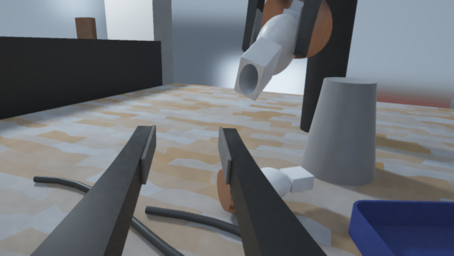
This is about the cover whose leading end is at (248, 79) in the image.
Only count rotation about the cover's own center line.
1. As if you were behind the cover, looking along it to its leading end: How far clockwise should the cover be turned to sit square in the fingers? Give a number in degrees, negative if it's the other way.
23
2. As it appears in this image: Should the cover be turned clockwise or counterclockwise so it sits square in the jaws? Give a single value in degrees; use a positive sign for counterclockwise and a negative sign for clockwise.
23
